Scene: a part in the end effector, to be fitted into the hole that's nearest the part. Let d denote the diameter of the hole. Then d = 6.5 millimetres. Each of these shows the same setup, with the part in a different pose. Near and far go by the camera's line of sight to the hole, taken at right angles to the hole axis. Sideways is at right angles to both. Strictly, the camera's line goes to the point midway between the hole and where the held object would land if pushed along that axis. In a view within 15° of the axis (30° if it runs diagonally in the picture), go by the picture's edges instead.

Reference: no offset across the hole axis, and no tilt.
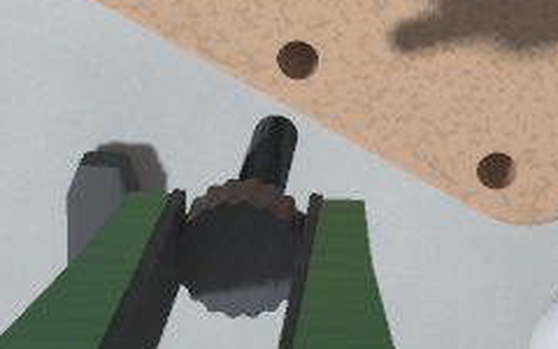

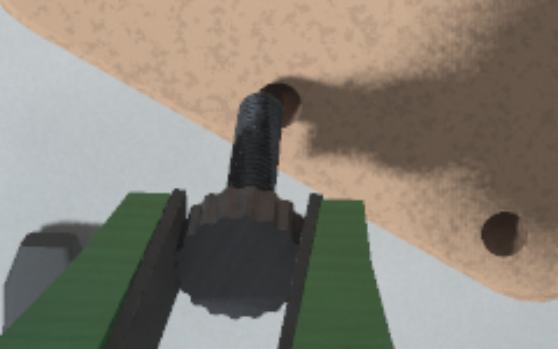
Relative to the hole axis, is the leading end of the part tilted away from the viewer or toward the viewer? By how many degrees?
toward, 16.2°
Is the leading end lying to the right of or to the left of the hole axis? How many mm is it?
left, 1.9 mm
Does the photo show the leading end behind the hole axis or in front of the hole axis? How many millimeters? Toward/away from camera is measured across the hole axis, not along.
in front, 0.1 mm
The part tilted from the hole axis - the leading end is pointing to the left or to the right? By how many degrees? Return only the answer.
left, 6.9°
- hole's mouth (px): (277, 105)

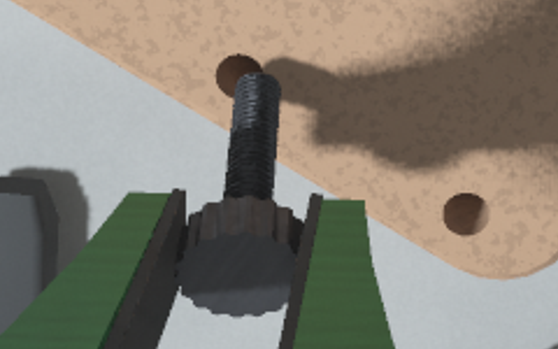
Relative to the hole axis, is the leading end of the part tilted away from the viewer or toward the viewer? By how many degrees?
toward, 17.9°
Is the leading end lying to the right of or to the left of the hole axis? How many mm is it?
right, 2.8 mm
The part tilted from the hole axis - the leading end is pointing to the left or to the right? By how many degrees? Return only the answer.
left, 11.4°
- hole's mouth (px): (239, 77)

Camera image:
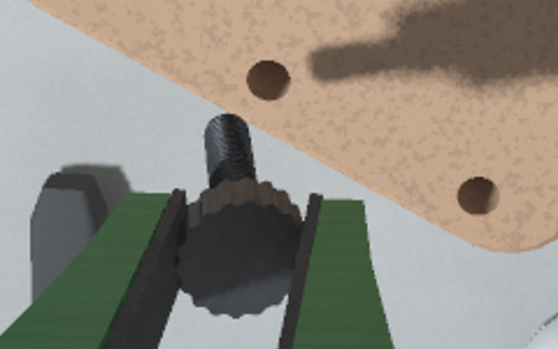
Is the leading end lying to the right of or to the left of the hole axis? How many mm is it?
left, 3.0 mm
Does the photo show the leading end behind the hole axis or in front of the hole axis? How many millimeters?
behind, 1.2 mm
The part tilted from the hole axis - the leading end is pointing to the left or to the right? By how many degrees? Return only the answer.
left, 13.2°
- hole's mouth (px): (268, 80)

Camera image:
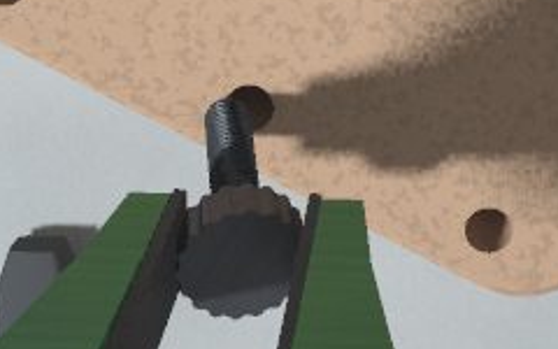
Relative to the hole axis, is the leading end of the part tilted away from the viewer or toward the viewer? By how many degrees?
toward, 6.1°
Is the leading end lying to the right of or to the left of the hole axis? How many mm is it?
left, 2.2 mm
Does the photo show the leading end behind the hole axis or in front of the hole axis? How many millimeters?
behind, 1.9 mm
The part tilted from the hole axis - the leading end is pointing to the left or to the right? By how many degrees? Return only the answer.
left, 17.5°
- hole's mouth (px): (249, 108)
